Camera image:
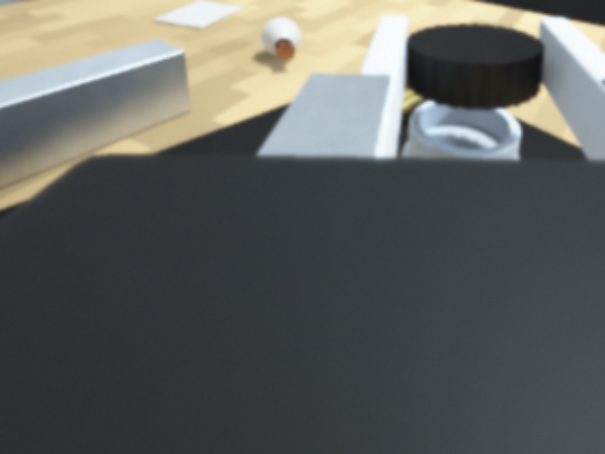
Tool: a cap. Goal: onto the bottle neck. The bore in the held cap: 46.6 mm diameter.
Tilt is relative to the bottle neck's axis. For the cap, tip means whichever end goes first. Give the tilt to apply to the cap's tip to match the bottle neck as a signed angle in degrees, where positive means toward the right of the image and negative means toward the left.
-4°

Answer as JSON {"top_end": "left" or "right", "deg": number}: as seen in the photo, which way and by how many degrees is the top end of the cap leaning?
{"top_end": "left", "deg": 4}

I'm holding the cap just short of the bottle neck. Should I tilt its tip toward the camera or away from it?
Away from the camera.

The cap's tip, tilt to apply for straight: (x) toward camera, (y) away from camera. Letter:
y

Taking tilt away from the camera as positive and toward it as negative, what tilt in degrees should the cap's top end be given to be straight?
-4°

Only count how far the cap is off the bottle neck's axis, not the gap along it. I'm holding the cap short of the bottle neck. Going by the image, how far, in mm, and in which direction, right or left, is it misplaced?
1 mm, right

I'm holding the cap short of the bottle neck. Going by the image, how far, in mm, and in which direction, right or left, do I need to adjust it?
1 mm, left

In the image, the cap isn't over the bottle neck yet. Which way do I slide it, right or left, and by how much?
Left, 1 mm

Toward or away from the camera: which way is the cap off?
Toward the camera

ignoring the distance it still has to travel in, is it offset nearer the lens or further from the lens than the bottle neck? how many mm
nearer the lens, 6 mm
